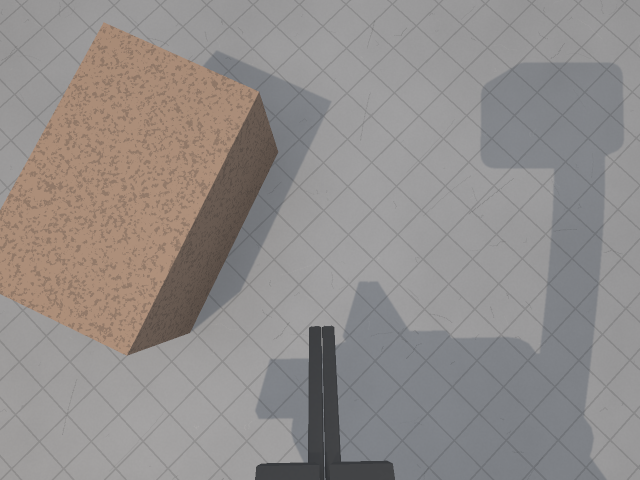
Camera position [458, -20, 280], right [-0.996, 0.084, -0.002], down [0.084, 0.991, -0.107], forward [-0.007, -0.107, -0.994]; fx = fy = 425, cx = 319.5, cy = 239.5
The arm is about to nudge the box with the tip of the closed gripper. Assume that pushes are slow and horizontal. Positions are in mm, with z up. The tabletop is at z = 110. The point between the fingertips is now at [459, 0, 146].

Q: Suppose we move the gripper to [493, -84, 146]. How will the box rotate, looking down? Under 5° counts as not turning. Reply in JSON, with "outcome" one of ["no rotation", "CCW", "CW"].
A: {"outcome": "CCW"}
